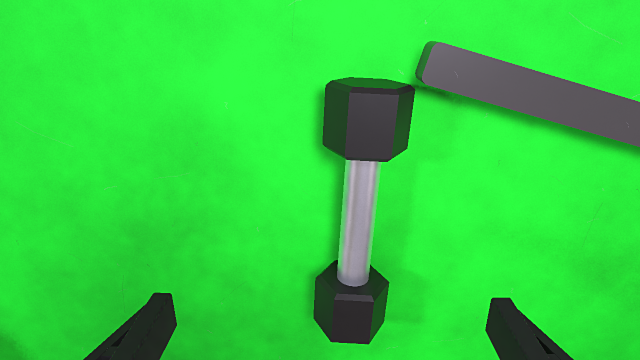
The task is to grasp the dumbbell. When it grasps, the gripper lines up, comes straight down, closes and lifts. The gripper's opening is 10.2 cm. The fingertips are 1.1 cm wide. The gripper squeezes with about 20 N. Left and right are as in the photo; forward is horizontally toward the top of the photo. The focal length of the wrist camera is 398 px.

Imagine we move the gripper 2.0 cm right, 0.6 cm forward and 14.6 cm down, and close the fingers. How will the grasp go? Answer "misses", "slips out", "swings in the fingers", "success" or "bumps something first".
slips out

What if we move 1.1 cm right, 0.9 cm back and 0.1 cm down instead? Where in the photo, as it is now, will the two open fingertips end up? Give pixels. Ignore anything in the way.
(211, 330) and (514, 335)

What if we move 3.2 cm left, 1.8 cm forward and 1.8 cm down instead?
(98, 233) and (385, 236)

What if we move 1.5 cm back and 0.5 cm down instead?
(186, 334) and (475, 338)

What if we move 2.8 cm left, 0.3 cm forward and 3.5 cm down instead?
(136, 244) and (386, 247)

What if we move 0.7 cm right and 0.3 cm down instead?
(199, 302) and (506, 306)

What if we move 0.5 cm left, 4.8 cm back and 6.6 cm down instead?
(223, 297) and (417, 300)

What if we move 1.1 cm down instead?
(186, 288) and (475, 292)
